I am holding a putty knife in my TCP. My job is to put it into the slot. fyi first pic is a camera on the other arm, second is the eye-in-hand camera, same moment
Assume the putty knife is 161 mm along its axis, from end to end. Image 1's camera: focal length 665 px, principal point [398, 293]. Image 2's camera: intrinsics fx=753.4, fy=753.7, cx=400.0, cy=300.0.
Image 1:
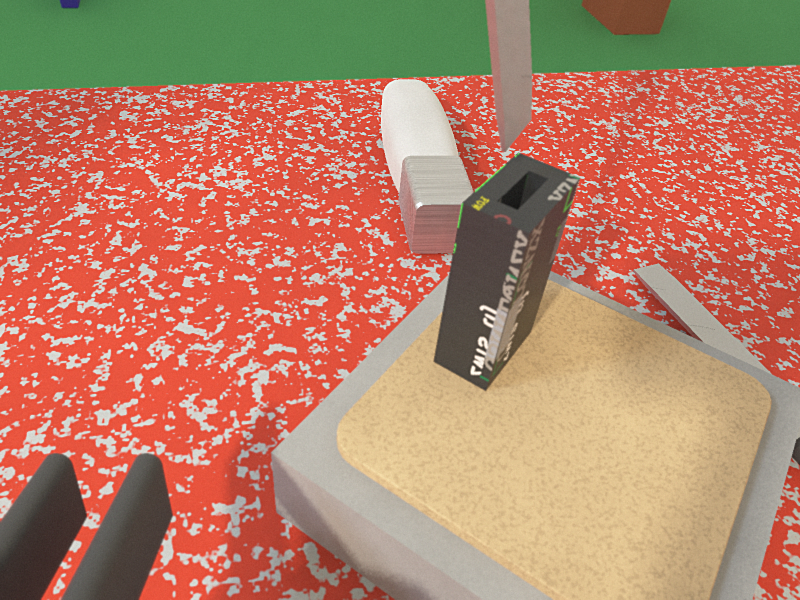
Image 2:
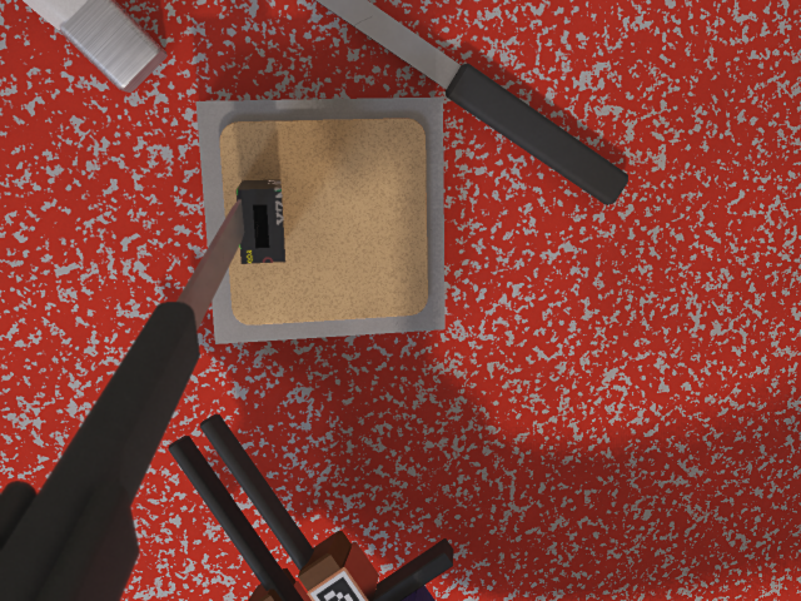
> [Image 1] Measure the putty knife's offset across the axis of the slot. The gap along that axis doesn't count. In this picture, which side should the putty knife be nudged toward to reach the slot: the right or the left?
It should be nudged toward the right.
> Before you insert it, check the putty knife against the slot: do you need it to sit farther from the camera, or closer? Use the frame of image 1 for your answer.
Closer
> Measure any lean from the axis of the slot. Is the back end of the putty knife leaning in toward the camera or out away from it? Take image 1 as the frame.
toward
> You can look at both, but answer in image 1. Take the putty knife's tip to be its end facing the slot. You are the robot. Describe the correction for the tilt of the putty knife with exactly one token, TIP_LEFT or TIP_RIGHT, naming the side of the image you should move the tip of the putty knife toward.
TIP_LEFT
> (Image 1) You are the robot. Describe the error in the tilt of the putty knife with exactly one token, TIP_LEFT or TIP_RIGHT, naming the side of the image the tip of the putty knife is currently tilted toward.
TIP_RIGHT
